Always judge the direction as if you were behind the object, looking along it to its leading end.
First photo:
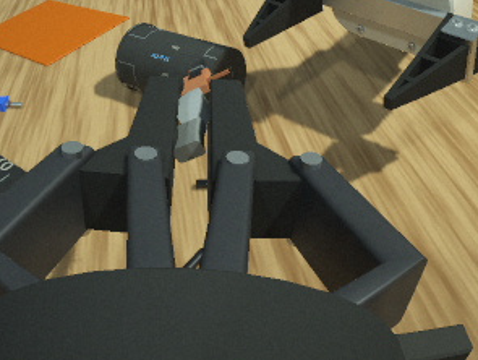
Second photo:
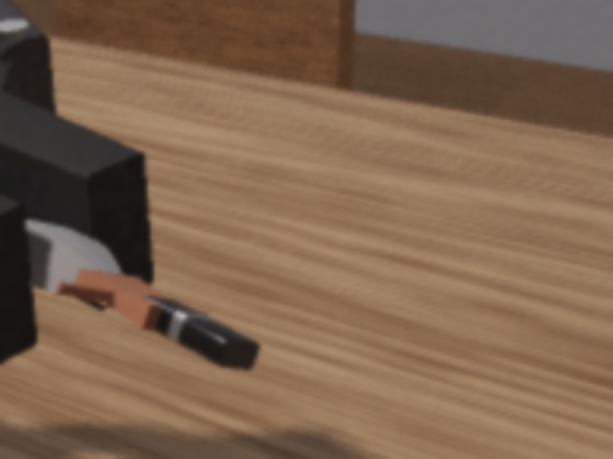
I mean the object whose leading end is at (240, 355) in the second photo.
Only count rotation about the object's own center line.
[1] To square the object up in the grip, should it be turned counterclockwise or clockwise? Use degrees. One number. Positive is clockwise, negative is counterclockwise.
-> 30

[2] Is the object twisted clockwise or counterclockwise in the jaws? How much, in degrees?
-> Counterclockwise, 30 degrees
